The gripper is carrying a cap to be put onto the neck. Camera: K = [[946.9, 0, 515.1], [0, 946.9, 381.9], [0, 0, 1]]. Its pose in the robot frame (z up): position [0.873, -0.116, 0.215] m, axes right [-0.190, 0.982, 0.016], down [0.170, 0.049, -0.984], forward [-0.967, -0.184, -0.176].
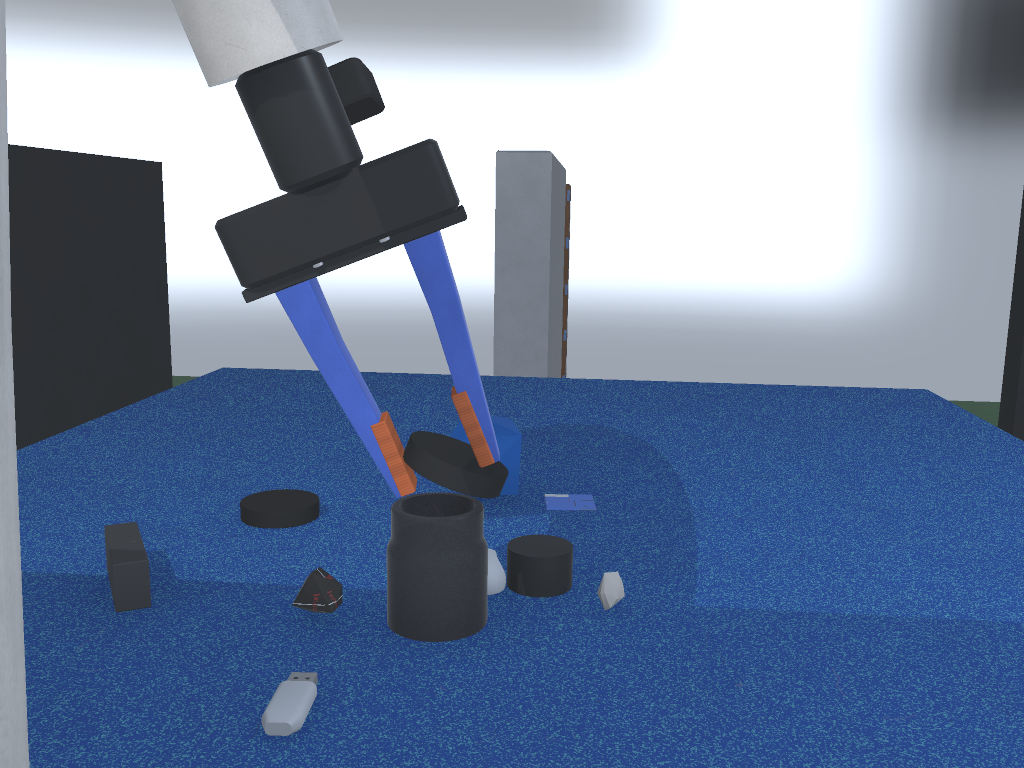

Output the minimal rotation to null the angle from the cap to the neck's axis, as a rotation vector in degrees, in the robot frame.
[21, 4, 0]
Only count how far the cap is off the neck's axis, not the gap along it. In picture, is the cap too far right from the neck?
Yes
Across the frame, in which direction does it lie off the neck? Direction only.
right
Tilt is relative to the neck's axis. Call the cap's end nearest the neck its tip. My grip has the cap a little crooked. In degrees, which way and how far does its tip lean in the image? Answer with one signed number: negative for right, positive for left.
21°
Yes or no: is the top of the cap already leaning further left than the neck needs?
no
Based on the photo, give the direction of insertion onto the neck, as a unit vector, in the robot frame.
[0.00, 0.00, -1.00]
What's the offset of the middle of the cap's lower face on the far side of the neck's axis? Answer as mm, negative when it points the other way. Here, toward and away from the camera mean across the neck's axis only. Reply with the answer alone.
-0.8
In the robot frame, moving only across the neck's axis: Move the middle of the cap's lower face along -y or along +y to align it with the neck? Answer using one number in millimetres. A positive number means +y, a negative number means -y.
-7.2
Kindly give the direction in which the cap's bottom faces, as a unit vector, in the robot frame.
[0.07, -0.36, -0.93]
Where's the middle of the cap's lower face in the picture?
(451,474)
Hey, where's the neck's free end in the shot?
(437,505)
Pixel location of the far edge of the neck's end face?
(437,492)
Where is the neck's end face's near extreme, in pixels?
(437,519)
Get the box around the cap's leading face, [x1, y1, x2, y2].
[402, 451, 500, 498]
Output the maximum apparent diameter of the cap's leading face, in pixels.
105
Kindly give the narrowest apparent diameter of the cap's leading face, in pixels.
29
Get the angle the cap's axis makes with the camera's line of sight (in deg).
74
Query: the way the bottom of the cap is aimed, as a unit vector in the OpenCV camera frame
[-0.38, 0.91, 0.16]
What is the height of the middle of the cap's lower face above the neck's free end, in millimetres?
17.0
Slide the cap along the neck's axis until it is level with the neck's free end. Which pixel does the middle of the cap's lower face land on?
(451,505)
